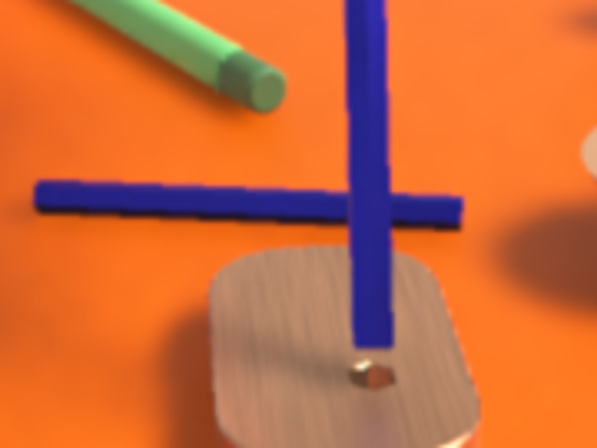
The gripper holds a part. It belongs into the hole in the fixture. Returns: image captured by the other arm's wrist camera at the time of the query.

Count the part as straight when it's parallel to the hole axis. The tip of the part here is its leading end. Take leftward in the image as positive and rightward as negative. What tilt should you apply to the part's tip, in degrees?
2.3°
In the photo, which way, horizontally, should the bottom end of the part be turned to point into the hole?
Left
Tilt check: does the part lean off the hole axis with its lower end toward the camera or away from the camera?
toward
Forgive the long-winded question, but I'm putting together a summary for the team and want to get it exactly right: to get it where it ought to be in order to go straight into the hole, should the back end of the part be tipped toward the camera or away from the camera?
Toward
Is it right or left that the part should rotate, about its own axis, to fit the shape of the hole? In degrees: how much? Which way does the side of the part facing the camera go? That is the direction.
Can't tell exactly from this view: probably between 23.0° left and 9.0° right. A closer look or another angle would help.
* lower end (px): [372, 349]
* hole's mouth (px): [372, 376]
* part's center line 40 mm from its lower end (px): [365, 29]
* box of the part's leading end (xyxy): [351, 348, 394, 350]
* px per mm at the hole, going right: 7.9
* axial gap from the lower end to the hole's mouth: 4.0 mm
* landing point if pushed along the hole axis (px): [372, 376]
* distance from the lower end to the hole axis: 0.0 mm
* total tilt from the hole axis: 28.0°
